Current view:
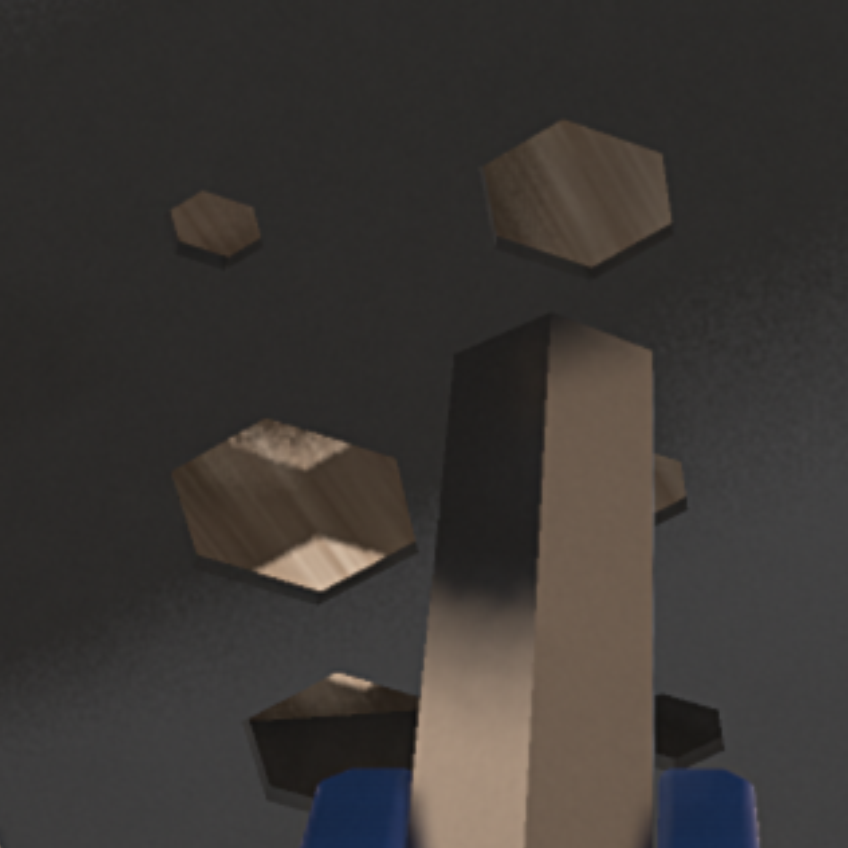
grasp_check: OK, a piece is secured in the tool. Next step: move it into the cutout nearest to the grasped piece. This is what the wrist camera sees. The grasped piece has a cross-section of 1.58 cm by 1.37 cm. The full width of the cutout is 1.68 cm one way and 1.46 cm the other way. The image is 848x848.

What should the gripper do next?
Tilt the piece's rear end 2.6° closer to the camera, pivoting on its leading end. Turn it 5.9° counterclockwise, as seen from its rear end. Shift the piece 1 mm right and 3 mm farther from the camera. Then push it straight in.
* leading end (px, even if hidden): (555, 383)
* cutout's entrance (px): (577, 202)
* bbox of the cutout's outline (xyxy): [481, 123, 672, 277]
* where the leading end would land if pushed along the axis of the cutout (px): (572, 168)
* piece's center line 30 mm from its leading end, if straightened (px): (527, 749)
